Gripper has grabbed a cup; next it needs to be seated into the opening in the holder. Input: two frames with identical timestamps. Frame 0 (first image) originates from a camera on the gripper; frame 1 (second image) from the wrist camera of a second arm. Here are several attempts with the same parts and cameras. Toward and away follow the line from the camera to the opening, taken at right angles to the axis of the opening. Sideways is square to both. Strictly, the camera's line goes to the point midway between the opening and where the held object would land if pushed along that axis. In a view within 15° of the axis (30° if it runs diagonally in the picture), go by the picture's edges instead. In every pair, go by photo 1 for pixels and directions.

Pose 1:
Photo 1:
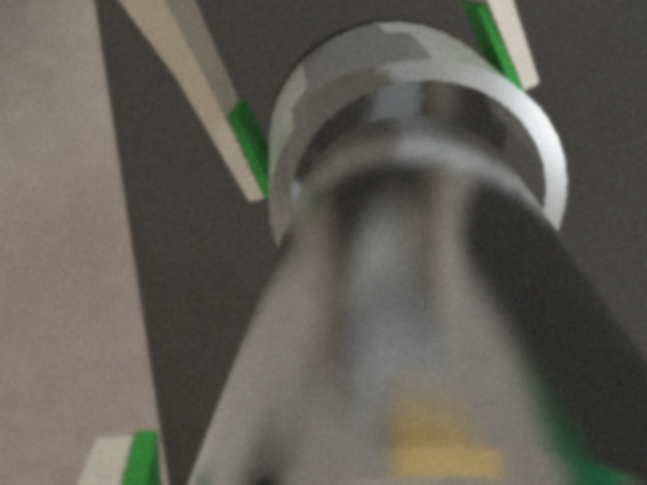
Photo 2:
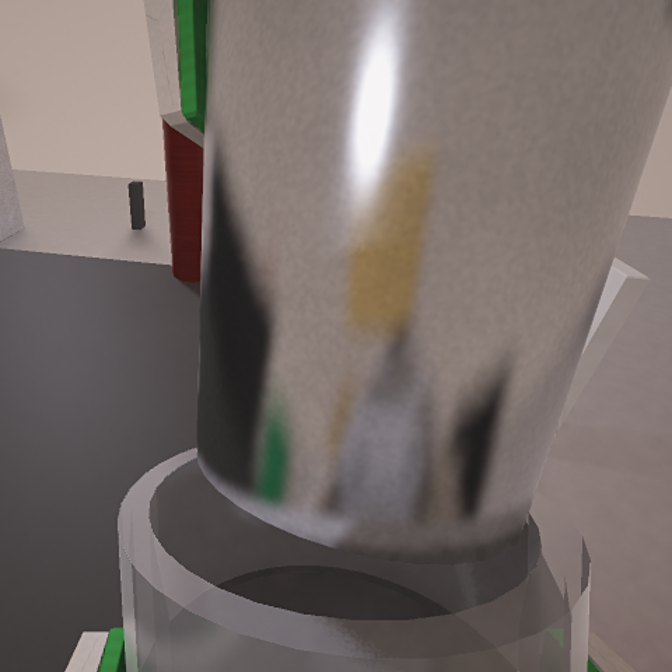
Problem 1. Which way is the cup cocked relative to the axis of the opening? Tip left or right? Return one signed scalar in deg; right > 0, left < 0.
9

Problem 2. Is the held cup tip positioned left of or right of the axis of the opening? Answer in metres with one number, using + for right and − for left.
-0.0031

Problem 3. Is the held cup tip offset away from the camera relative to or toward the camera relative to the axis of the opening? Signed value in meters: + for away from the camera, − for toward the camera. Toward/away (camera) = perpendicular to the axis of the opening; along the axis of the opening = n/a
0.0008

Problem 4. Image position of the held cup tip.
(410, 221)

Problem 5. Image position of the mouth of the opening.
(418, 202)

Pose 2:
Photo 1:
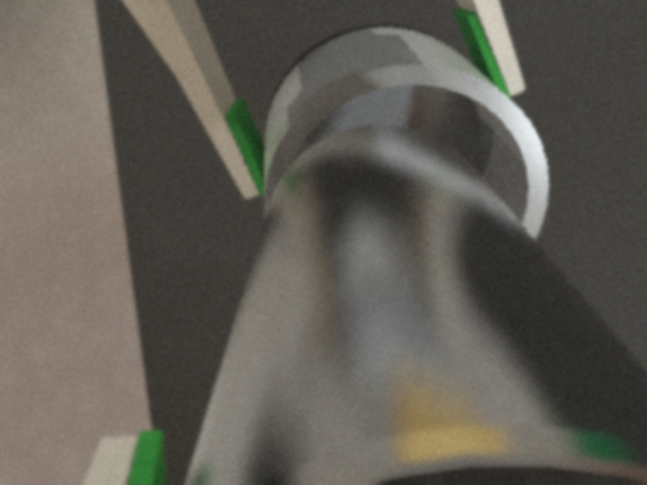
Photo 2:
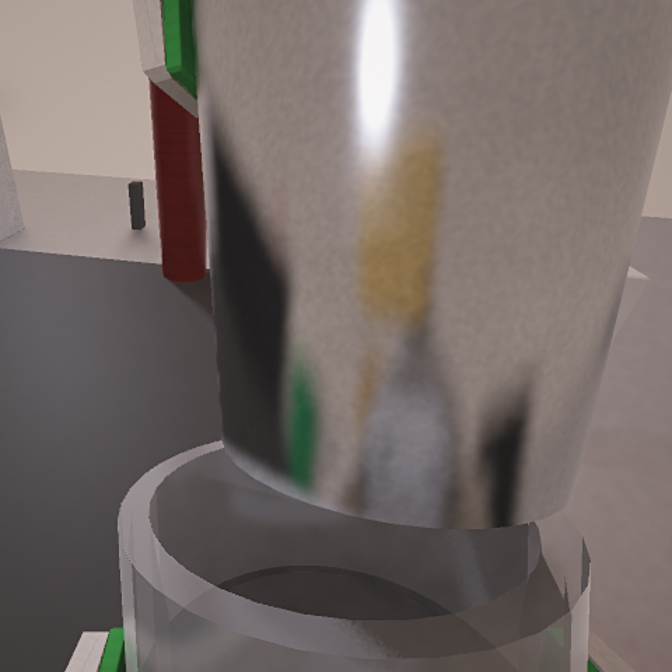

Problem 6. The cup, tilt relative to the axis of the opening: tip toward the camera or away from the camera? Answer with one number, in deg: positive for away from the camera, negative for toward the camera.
3

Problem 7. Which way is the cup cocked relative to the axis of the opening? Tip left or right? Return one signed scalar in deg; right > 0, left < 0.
3

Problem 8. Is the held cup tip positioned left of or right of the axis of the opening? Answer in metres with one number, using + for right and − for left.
-0.0074

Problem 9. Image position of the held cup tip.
(379, 230)

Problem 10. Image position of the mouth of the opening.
(406, 201)

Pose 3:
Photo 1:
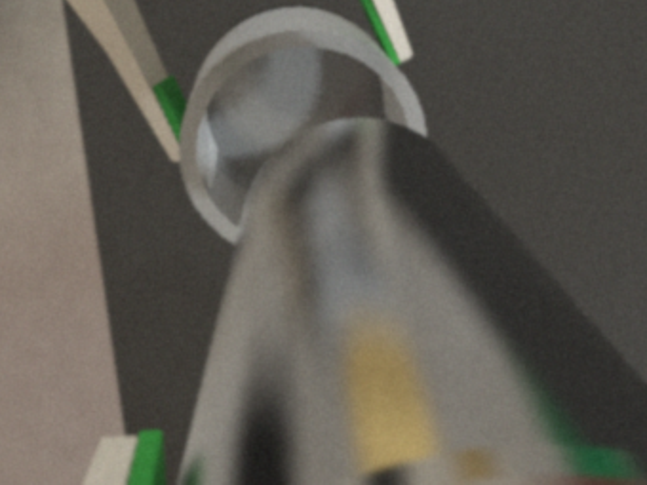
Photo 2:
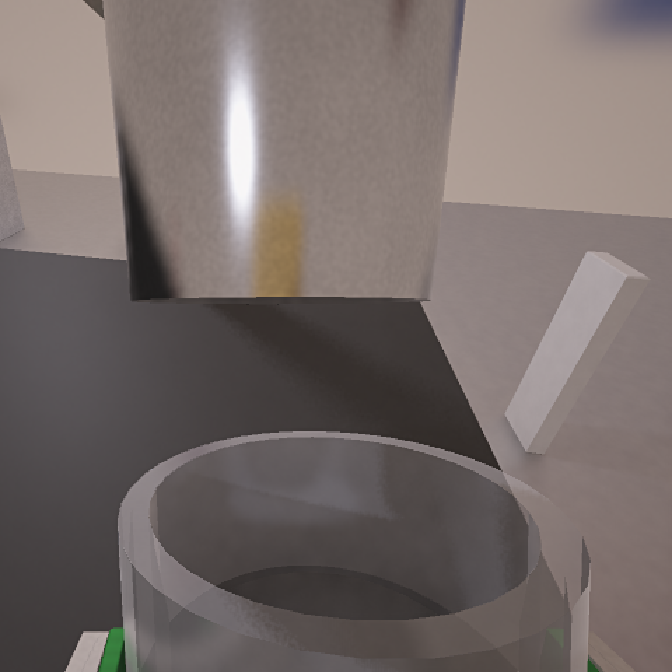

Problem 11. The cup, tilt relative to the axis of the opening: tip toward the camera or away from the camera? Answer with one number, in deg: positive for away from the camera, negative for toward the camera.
-2

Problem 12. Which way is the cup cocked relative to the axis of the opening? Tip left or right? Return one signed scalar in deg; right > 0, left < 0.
2

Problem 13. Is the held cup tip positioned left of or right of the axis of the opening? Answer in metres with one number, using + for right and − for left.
0.0071

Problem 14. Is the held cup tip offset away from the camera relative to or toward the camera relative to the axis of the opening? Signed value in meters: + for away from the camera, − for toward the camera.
0.0049

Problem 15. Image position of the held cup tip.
(356, 223)

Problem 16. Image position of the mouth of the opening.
(304, 150)

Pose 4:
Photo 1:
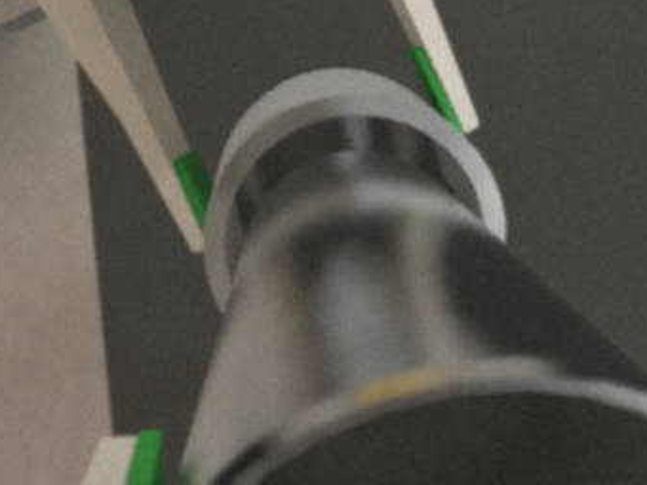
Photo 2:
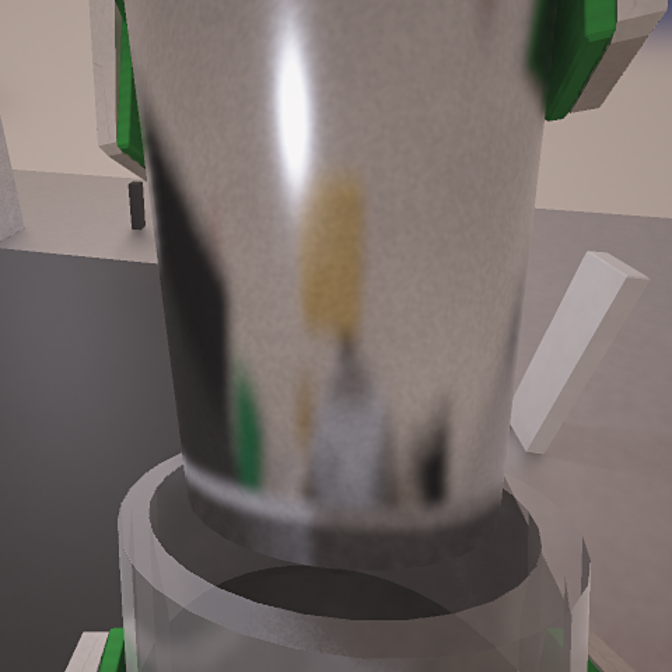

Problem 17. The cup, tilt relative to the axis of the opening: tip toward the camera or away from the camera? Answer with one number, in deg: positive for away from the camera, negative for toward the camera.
0

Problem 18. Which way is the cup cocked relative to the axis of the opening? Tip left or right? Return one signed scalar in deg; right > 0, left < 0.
0

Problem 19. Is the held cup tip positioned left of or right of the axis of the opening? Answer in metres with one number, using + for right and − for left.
-0.0010

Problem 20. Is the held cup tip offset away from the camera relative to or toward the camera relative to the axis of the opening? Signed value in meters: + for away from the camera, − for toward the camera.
0.0034

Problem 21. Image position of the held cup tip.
(355, 260)

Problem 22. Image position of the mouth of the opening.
(355, 243)
